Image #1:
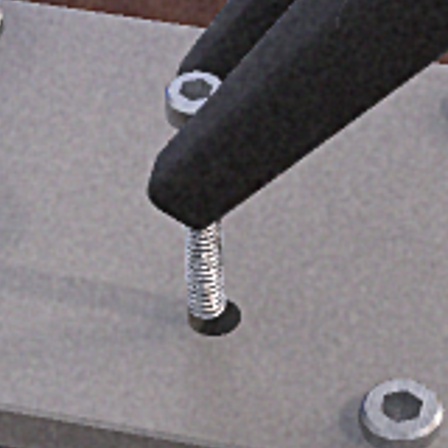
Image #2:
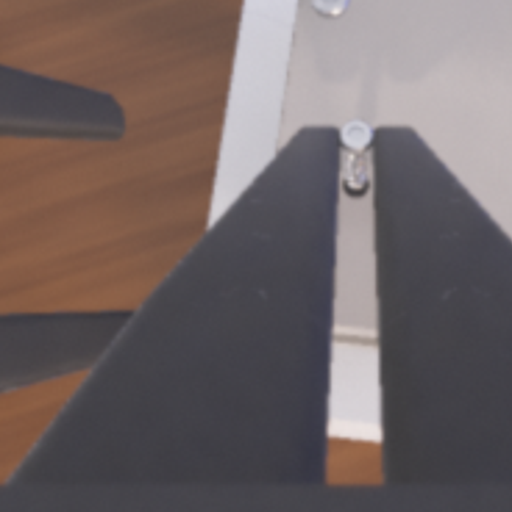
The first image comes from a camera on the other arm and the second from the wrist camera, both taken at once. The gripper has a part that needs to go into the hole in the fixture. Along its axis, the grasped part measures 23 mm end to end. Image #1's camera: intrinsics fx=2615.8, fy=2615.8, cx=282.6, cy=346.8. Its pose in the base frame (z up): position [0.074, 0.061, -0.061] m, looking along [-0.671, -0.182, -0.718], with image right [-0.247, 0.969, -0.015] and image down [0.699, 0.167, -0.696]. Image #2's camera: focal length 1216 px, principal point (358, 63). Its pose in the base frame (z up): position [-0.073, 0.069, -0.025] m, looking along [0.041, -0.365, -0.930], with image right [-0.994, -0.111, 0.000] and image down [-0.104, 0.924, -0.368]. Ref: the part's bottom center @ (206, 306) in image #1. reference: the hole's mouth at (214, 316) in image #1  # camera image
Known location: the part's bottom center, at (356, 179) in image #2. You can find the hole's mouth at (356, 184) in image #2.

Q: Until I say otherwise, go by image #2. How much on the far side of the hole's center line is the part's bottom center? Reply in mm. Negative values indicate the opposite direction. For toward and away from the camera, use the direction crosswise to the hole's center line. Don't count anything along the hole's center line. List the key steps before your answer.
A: Image #2: bottom at (356, 179), hole at (356, 184)
Image #1: bottom at (206, 306), hole at (214, 316)
Let g be the gap along the axis, d the offset away from image #2's camera, and s the offset to the right in image #2
s ≈ 0.1 mm
In image #2 it looks 0.8 mm out along the axis: 0.27 g + 0.96 d = 0.8
In image #1 it looks 0.8 mm out along the axis: 0.7 g + 0.13 d + 0.7 s = 0.8
Solving: g = 0.9 mm, d = 0.6 mm
=> 0.6
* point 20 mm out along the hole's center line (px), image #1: (205, 127)
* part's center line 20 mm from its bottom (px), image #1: (197, 116)
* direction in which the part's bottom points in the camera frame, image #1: [0.01, 0.70, 0.72]
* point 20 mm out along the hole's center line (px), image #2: (355, 146)
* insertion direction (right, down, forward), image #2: [0.00, 0.37, 0.93]
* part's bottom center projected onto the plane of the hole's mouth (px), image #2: (356, 181)
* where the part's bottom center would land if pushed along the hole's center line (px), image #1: (207, 315)
